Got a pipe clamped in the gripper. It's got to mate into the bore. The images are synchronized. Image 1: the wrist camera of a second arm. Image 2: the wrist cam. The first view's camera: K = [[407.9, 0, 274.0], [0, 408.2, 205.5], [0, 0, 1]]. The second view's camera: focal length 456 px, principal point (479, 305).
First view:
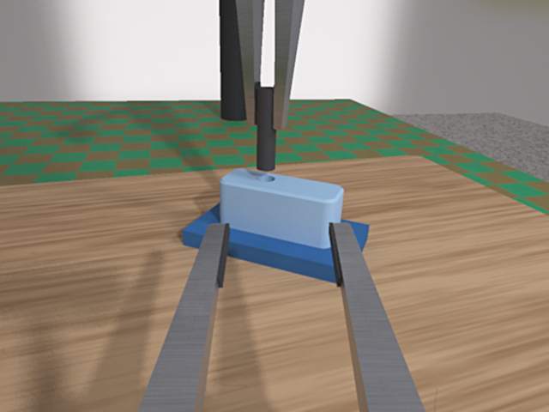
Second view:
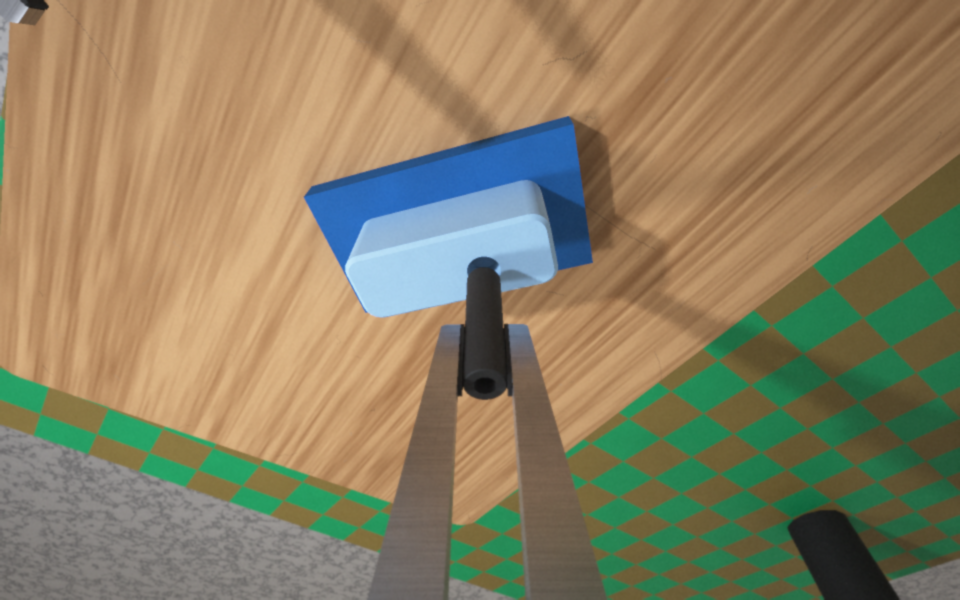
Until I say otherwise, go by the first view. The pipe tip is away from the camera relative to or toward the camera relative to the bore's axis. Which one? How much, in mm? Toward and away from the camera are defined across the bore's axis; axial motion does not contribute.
Toward, 0.2 mm
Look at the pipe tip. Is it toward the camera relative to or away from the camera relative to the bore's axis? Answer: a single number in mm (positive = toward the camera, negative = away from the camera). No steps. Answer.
+0.2
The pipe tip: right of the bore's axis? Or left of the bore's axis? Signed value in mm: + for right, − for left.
0.0
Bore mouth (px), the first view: (265, 178)
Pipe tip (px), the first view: (265, 168)
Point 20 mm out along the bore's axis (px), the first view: (266, 154)
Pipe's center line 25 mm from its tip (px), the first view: (266, 136)
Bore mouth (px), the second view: (483, 271)
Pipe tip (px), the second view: (483, 281)
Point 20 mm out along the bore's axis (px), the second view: (484, 297)
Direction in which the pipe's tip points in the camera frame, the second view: [0.00, -0.60, 0.80]
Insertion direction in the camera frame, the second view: [0.00, -0.60, 0.80]
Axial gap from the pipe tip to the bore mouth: 8.5 mm
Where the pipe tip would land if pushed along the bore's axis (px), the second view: (483, 270)
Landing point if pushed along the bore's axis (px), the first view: (265, 178)
